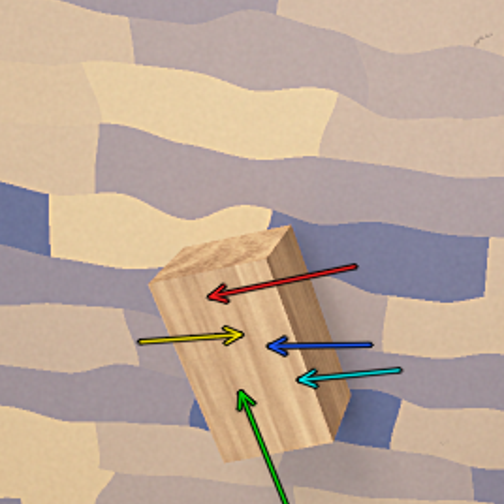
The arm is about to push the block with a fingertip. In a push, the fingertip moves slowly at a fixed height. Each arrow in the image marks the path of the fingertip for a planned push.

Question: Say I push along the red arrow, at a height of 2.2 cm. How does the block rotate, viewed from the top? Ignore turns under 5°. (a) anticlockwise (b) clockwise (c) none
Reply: a
